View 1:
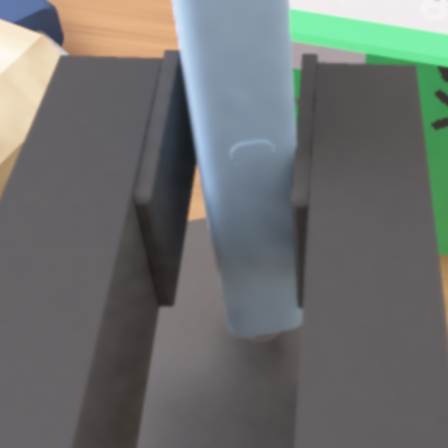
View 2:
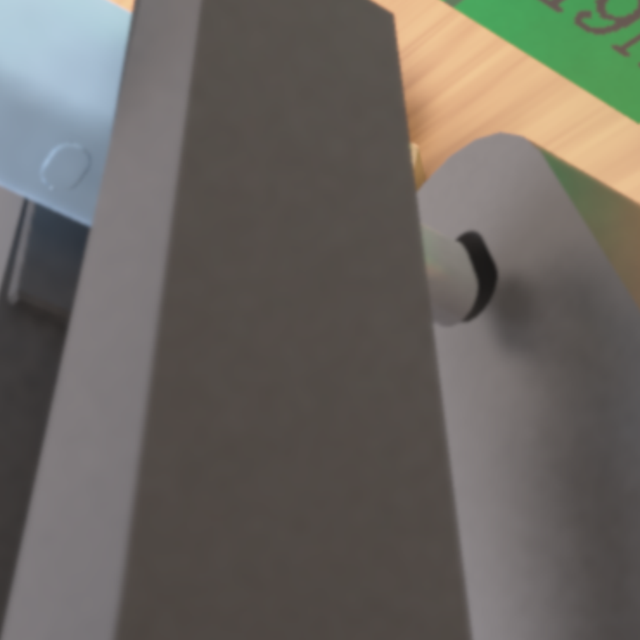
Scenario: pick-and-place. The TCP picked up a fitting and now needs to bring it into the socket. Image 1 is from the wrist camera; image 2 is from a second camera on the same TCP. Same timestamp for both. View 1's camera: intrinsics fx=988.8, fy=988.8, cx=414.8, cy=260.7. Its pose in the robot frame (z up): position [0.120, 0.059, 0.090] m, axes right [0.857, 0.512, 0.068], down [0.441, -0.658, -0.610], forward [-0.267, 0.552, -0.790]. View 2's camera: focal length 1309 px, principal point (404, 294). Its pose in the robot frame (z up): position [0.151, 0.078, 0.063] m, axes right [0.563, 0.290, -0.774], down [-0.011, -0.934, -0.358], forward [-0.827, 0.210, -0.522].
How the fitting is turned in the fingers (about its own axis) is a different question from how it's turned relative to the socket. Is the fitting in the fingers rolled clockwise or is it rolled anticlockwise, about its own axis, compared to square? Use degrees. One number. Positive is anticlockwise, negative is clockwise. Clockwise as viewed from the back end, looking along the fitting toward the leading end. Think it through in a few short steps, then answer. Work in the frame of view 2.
Across its leading end, its midline runs from (434, 306) to (472, 264)
Square in the fingers, that would run from (433, 301) to (473, 269)
So it's rolled about 14° anticlockwise
Answer: 14
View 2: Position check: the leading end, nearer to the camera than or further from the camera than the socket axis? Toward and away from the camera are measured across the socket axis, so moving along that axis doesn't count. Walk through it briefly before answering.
View 2: leading end at (453, 285), socket at (467, 275)
View 1: leading end at (258, 312), socket at (250, 303)
Let g be the gap along the axis, d the offset away from view 2's camera, and s the offset downward in view 2
s ≈ 0.9 mm
In view 2 it looks 0.5 mm out along the axis: 0.83 g + 0.55 d = 0.5
In view 1 it looks 0.6 mm across the axis (right is positive): -0.53 d - 0.85 s = 0.6
Solving: g = 2.3 mm, d = -2.6 mm
Answer: nearer
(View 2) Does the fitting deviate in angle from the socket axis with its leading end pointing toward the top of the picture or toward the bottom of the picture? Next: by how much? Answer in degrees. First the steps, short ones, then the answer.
Leading end at (453, 285)
20 mm back along its center line: (163, 139)
If it were straight, that would be at (164, 147)
The difference has a component of 6.5 px toward the top of the picture
At about 19.04 px/mm, that's 6.5 / 19.04 = 0.3 mm
Its back end leans asin(0.3 / 20) = 1° that way, so its leading end points toward the bottom of the picture
Answer: down, 1°
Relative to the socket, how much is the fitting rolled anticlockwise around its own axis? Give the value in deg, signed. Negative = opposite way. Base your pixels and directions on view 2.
-3
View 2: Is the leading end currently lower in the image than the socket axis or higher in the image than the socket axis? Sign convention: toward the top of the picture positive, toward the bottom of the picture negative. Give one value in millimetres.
-0.9
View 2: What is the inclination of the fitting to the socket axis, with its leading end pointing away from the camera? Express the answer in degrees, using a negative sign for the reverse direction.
-2
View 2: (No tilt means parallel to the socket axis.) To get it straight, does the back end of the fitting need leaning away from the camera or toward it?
Toward the camera
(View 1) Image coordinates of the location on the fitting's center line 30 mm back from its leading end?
(227, 22)
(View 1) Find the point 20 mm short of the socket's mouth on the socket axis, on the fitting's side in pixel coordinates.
(232, 144)
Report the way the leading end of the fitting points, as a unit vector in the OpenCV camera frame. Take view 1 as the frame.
[-0.06, 0.64, 0.77]
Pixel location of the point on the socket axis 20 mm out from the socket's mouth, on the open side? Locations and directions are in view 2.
(194, 142)
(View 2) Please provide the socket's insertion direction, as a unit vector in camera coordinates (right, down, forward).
[0.77, 0.36, 0.52]
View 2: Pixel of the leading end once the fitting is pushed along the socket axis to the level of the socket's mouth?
(482, 299)
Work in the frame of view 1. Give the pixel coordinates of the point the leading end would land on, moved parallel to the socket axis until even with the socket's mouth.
(260, 328)
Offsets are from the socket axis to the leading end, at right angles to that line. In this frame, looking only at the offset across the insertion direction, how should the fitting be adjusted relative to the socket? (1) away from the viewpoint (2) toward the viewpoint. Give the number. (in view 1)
1
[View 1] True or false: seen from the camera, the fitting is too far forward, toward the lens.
True
